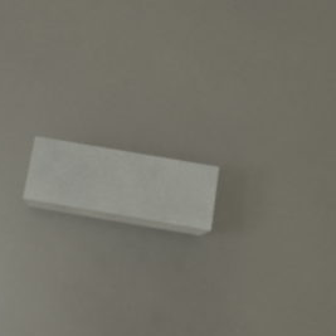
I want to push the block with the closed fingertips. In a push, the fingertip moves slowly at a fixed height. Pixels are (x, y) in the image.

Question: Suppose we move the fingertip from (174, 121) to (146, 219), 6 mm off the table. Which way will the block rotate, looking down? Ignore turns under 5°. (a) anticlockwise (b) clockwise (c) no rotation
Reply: b

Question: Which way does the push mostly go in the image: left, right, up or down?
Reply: down
